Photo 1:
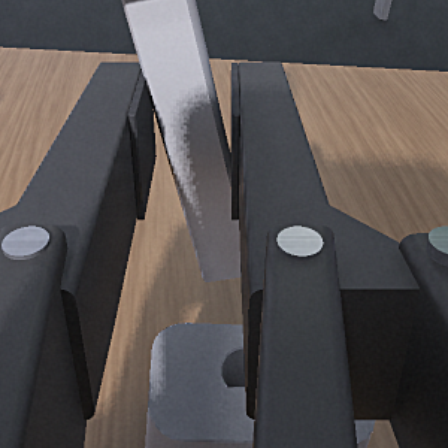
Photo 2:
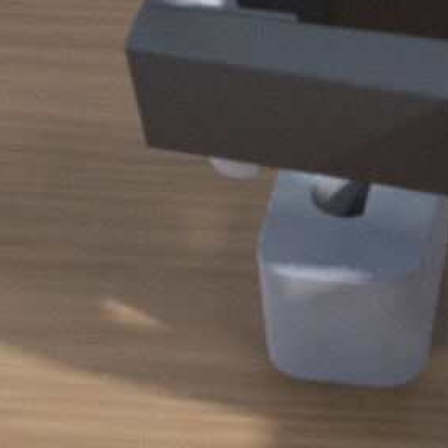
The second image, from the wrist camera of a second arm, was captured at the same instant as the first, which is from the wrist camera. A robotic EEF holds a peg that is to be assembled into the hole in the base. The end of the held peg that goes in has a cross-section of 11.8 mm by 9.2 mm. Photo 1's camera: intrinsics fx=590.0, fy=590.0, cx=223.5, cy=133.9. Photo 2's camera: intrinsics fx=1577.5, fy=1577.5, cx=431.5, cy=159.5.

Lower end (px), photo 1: [228, 268]
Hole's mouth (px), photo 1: [251, 371]
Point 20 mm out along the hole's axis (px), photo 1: [265, 298]
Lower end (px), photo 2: [244, 145]
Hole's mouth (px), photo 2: [347, 190]
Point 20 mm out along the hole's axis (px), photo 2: [342, 99]
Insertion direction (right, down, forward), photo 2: [0.00, 0.73, 0.68]
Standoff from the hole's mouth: 13.2 mm
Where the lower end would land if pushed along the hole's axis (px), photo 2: [251, 204]
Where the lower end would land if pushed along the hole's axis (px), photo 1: [222, 313]
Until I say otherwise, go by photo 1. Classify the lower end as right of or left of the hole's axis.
Left
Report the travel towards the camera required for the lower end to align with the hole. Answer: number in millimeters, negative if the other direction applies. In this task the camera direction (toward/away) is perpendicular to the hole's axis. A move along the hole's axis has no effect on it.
13.9
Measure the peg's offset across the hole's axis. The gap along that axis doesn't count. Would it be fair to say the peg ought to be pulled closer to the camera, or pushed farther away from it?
pulled
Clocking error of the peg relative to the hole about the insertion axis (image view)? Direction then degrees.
CW 3 deg
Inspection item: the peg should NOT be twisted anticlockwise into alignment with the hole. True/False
False
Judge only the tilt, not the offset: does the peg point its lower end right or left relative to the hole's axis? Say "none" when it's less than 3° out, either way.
Right
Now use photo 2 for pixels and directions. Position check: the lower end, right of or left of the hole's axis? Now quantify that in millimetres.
Left, 16.0 mm
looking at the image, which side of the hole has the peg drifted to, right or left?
left
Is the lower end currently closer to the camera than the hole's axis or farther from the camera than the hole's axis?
Closer
